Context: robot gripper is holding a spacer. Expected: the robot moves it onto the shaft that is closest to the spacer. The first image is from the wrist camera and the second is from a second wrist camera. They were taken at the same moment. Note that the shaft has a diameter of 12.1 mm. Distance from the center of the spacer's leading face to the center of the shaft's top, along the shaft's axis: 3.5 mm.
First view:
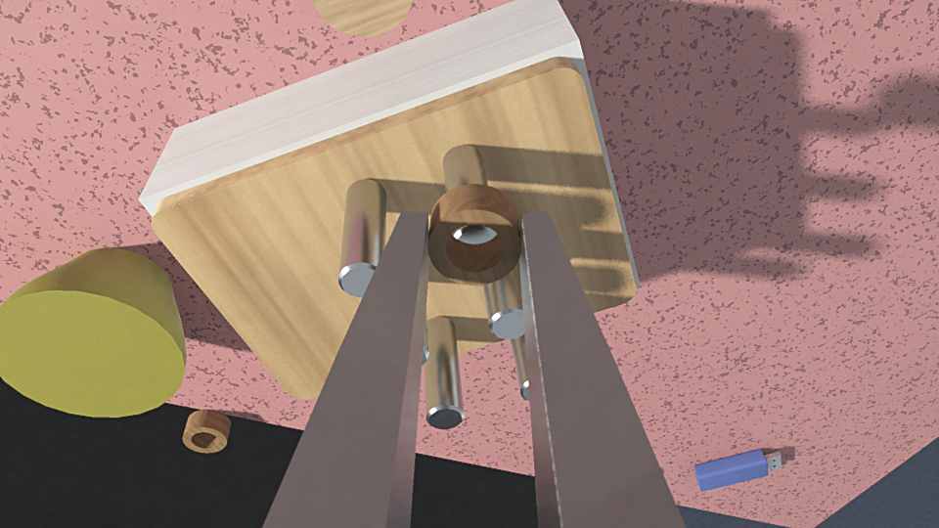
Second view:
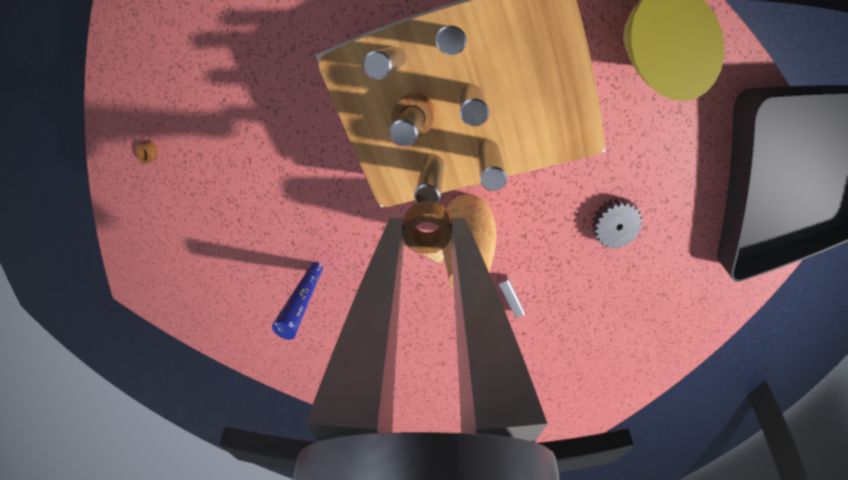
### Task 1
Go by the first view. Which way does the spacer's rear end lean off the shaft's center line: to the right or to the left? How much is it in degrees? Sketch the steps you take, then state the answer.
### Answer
Leading end at (474, 221)
10 mm back along its center line: (474, 246)
If it were straight, that would be at (478, 247)
The difference has a component of 3.8 px to the left
At about 4.42 px/mm, that's 3.8 / 4.42 = 0.9 mm
Its rear end leans asin(0.9 / 10) = 5° that way, so its leading end points to the right
Answer: Left, 5°
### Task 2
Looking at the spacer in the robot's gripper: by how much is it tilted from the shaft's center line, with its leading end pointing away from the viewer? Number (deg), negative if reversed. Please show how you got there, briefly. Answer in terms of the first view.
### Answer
Leading end at (474, 221)
10 mm back along its center line: (474, 246)
If it were straight, that would be at (478, 247)
The difference has a component of 2.0 px toward the viewer
At about 3.45 px/mm, that's 2.0 / 3.45 = 0.6 mm
Its rear end leans asin(0.6 / 10) = 3° that way, so its leading end points away from the viewer
Answer: 3
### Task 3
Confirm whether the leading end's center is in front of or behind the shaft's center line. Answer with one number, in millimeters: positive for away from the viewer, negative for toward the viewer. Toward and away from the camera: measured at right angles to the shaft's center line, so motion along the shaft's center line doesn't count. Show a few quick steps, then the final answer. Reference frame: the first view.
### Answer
The first view: leading end at (474, 221), shaft at (475, 245)
The second view: leading end at (427, 220), shaft at (426, 197)
Let g be the gap along the axis, d the offset away from the first view's camera, and s the offset to the right in the first view
s ≈ 0.7 mm
In the first view it looks -5.7 mm out along the axis: 0.62 g + 0.78 d = -5.7
In the second view it looks 10.4 mm out along the axis: 0.46 g - 0.85 d + 0.27 s = 10.4
Solving: g = 3.5 mm, d = -10.1 mm
Answer: -10.1
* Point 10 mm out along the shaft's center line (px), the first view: (479, 271)
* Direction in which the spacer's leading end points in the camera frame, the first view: [0.01, -0.59, 0.81]
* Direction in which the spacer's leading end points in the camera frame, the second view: [0.01, -0.59, 0.81]
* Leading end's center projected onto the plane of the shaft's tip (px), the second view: (428, 216)
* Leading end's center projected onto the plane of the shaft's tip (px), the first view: (473, 212)
